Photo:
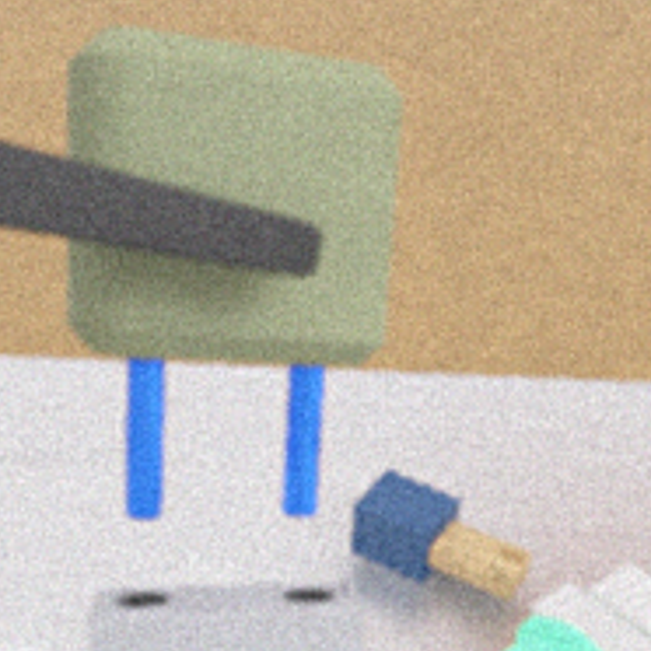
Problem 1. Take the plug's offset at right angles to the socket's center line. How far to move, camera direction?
4.2 mm toward the camera.
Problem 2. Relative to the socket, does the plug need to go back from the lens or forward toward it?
Forward toward the lens, 4.2 mm.
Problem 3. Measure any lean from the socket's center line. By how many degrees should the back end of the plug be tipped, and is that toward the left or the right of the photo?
4°, toward the left.
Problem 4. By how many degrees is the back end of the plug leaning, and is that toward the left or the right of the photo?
4°, toward the right.
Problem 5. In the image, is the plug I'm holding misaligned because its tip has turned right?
No
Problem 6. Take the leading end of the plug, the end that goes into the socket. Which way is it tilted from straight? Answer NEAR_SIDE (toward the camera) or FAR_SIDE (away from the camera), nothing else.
NEAR_SIDE
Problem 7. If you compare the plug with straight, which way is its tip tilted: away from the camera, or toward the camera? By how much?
Toward the camera, 4 degrees
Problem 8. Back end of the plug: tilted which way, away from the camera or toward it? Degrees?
Away from the camera, 4°
